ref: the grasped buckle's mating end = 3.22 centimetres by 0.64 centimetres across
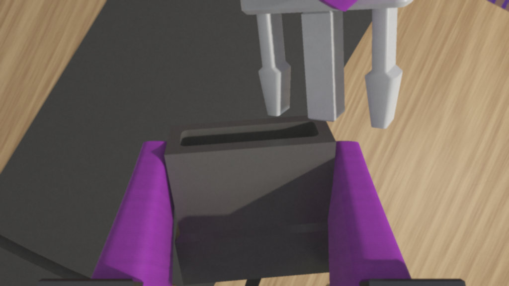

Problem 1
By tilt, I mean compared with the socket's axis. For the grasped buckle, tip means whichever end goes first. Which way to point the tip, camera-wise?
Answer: Away from the camera.
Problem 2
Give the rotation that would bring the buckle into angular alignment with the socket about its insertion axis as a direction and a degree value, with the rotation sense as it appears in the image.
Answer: anticlockwise 37 deg
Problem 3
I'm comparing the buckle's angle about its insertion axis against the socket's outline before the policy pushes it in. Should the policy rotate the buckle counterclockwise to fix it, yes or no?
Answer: Yes.
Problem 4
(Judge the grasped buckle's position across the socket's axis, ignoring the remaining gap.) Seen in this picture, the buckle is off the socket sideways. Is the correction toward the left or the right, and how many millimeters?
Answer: Toward the left, 18.5 mm
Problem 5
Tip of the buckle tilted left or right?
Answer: Right
